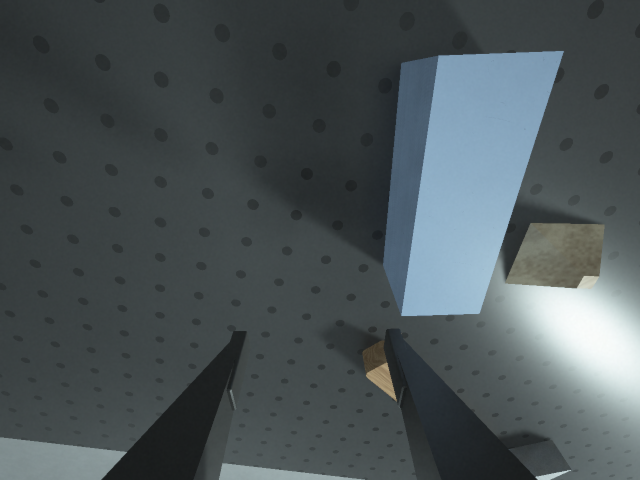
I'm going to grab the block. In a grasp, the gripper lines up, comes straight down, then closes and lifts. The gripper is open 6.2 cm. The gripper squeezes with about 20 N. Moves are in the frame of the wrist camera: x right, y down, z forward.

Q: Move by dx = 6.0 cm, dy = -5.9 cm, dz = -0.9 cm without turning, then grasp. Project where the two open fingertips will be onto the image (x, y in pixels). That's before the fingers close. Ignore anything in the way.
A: (385, 208) and (529, 207)

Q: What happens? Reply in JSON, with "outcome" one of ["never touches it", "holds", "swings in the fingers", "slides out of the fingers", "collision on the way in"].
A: {"outcome": "holds"}

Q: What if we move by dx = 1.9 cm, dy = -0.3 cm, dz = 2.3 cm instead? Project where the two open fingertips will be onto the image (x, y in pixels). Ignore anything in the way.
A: (294, 319) and (409, 317)

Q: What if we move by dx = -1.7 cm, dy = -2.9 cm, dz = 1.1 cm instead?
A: (219, 274) and (344, 273)

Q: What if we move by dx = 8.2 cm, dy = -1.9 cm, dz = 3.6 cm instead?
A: (405, 285) and (510, 284)

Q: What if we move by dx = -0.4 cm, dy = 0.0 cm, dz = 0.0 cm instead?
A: (239, 340) and (374, 338)
